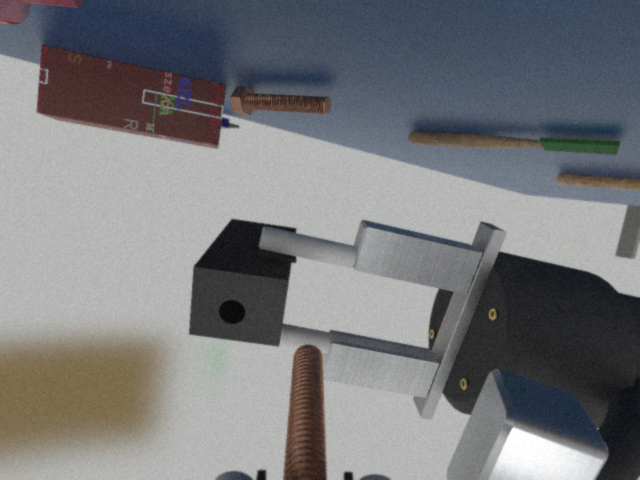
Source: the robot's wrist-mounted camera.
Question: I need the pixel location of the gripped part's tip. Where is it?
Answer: (308, 356)
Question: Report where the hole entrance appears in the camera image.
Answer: (232, 312)
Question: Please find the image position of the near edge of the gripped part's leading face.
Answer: (311, 344)
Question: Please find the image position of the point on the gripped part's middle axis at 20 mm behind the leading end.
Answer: (307, 396)
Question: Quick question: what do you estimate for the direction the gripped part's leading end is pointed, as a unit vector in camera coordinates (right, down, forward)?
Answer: [0.00, -0.30, 0.96]
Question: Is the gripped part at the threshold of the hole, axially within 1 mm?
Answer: No
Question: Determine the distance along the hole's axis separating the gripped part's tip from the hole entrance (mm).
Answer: 22.0 mm
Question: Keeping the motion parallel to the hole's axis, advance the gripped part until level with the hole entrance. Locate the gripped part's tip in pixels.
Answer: (308, 323)
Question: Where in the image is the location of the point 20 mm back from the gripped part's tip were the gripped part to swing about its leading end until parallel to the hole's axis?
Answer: (307, 396)
